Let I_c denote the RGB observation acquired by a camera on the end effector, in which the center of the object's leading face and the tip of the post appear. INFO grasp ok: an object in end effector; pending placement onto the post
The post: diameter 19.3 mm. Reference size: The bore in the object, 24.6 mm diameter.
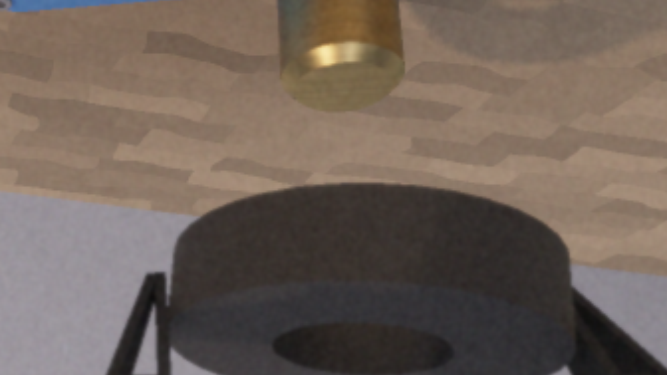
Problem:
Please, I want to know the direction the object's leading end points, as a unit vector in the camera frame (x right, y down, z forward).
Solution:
[0.10, -0.93, 0.36]
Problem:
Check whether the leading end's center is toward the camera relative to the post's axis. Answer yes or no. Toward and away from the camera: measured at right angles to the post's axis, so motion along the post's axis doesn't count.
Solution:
Yes
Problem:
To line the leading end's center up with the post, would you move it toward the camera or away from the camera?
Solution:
Away
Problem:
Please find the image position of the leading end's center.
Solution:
[363, 266]
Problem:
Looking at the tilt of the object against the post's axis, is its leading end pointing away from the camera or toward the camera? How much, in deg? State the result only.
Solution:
Away, 1°
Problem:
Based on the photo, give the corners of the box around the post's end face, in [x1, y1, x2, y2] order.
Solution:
[294, 61, 392, 112]
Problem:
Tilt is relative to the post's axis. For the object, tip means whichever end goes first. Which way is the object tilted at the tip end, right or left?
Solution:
Right
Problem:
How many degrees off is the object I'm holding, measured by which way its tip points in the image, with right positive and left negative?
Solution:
5°
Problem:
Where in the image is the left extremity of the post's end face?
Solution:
[294, 93]
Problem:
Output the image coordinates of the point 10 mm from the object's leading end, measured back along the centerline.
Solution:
[362, 332]
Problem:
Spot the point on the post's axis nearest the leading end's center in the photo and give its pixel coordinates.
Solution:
[355, 275]
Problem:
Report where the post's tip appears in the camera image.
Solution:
[342, 88]
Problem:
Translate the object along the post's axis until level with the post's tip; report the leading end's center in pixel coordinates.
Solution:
[349, 74]
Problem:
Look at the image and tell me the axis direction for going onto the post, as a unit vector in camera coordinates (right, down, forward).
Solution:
[0.02, -0.93, 0.36]
